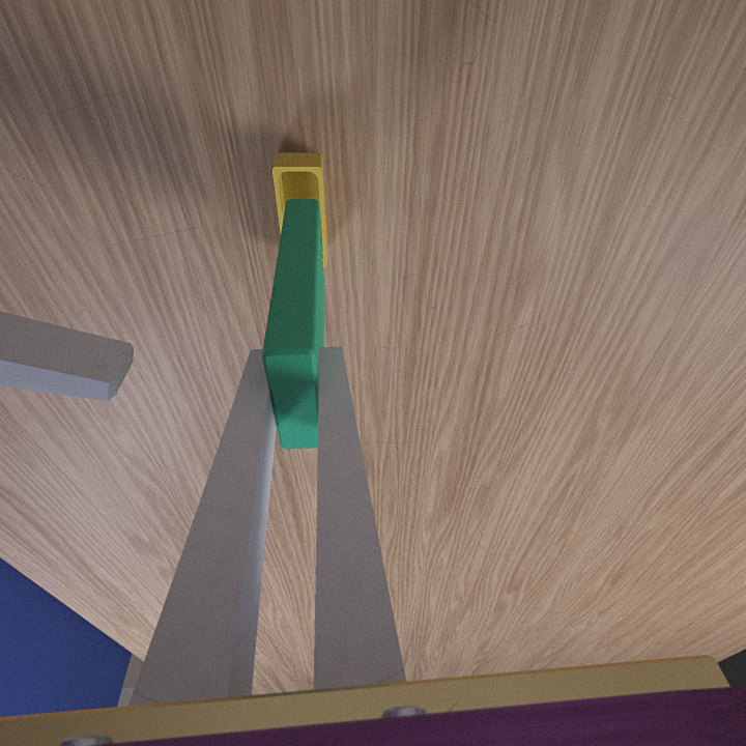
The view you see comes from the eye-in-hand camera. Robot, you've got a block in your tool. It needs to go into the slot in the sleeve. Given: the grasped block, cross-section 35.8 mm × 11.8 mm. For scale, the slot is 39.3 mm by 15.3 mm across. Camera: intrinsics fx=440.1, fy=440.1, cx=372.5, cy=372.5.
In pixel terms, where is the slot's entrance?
(302, 221)
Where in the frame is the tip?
(306, 244)
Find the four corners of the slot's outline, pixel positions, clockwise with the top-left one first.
(276, 171), (317, 171), (323, 263), (288, 264)
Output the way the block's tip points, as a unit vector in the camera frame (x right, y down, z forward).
[-0.08, -0.69, 0.72]
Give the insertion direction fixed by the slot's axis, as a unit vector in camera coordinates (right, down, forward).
[-0.08, -0.69, 0.72]
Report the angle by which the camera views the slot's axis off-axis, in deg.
25.0°
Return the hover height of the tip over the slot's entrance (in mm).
19 mm
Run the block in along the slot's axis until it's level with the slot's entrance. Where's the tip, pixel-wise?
(307, 222)
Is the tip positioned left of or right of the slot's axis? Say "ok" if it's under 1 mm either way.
right
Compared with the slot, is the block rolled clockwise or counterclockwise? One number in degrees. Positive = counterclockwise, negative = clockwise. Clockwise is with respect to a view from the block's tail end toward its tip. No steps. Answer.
0.0
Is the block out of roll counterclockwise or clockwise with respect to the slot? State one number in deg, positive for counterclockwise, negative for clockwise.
0.0
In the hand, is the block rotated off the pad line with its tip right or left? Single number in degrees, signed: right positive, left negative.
0.0
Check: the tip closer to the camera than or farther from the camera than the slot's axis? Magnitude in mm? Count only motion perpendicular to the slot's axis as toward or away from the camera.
0 mm
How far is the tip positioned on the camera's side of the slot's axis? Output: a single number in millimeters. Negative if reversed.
0
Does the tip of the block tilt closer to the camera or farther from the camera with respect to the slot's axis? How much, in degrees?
0.0°
